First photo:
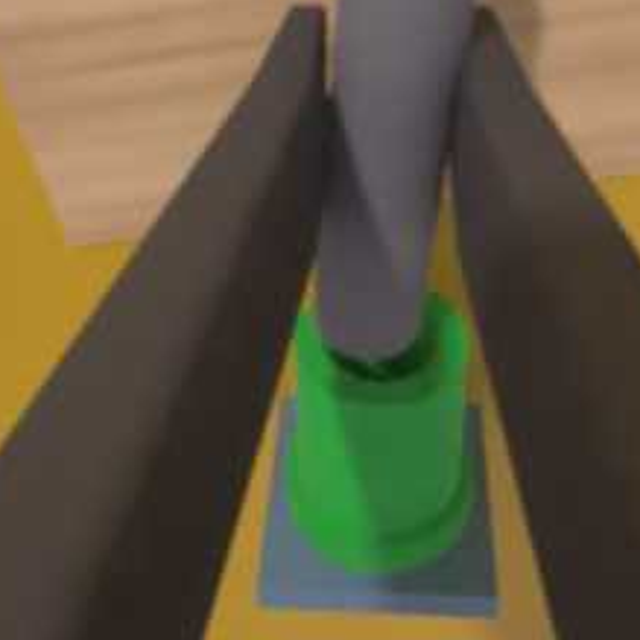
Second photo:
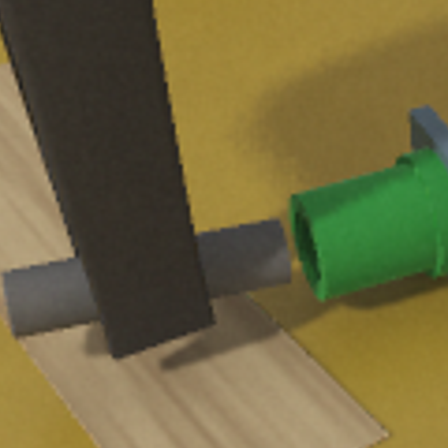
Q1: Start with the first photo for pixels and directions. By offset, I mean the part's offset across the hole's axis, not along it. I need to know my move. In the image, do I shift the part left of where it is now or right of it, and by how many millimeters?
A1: Right of it, 1.9 mm
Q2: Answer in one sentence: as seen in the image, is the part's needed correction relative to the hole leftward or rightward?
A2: Its needed correction is rightward.
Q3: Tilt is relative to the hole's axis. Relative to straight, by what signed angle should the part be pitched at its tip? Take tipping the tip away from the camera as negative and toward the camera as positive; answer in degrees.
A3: +3°
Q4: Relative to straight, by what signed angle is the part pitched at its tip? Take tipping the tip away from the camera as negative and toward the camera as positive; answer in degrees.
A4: -3°
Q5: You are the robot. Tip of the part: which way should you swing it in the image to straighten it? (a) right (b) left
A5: a
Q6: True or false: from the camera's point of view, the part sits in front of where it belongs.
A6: True
